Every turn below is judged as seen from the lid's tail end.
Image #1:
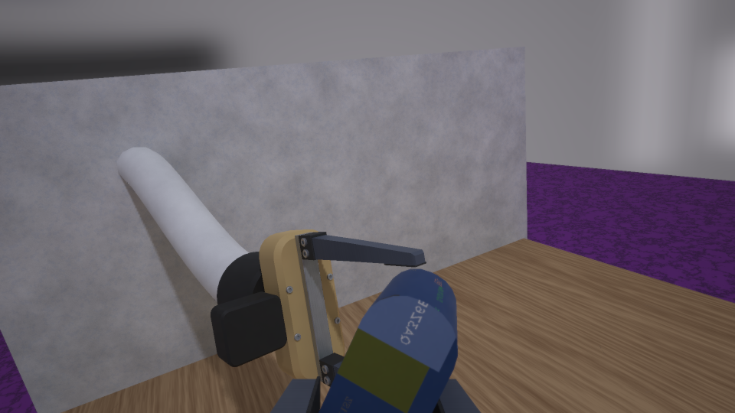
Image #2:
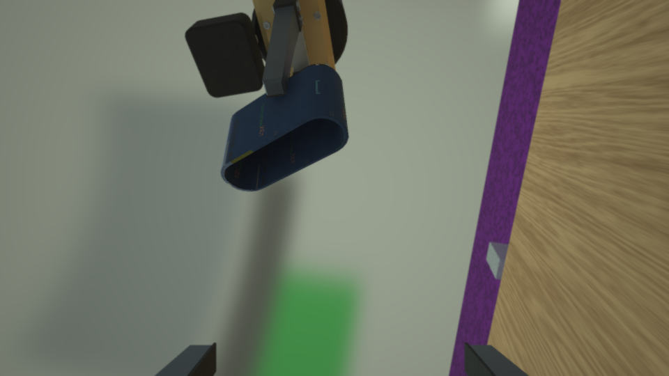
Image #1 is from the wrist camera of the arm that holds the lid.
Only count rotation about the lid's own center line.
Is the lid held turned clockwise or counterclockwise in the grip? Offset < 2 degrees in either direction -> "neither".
Clockwise

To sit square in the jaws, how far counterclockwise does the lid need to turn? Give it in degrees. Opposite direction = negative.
25
